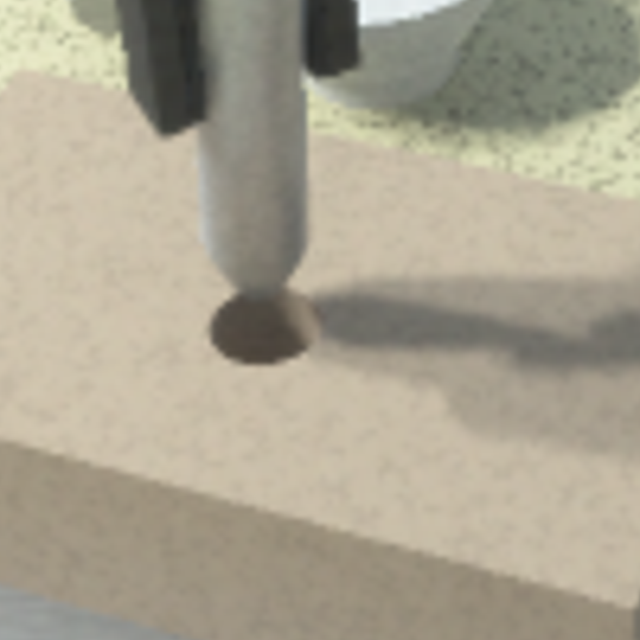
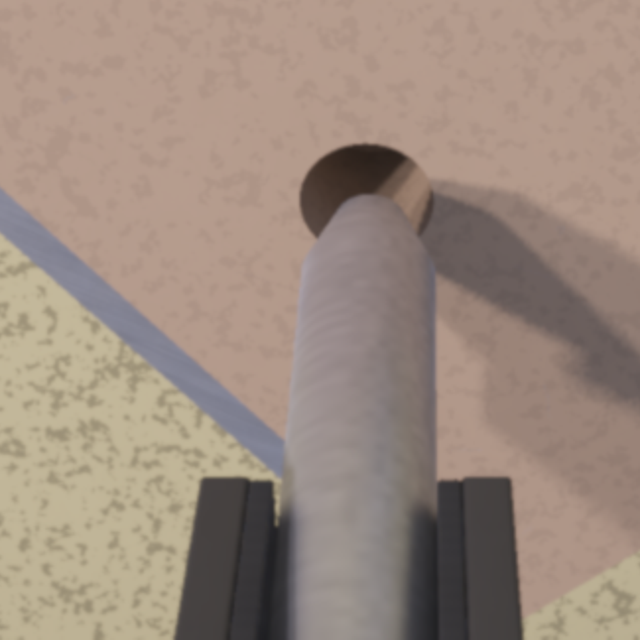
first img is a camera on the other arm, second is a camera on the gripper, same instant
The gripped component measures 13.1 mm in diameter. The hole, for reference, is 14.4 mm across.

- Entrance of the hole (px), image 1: (265, 325)
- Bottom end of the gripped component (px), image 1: (259, 277)
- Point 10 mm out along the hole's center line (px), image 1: (257, 266)
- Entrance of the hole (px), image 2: (366, 201)
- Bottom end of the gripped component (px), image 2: (370, 220)
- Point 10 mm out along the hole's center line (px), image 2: (363, 255)
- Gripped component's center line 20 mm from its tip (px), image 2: (364, 372)
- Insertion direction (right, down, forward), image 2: [0.00, -0.44, 0.90]
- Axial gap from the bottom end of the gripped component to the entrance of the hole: 6.4 mm
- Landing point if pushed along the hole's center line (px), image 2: (372, 187)
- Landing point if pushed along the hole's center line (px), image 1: (264, 315)
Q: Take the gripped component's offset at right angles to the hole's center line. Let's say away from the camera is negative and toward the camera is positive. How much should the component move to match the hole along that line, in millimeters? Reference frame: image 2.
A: -1.9 mm
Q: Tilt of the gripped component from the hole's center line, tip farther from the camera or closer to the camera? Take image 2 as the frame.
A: Closer
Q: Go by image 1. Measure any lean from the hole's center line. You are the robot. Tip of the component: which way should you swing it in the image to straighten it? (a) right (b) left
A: a
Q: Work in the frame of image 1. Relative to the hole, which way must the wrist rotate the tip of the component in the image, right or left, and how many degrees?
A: Right, 3 degrees
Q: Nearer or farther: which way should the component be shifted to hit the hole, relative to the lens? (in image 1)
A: Nearer
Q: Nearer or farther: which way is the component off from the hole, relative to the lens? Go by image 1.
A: Farther
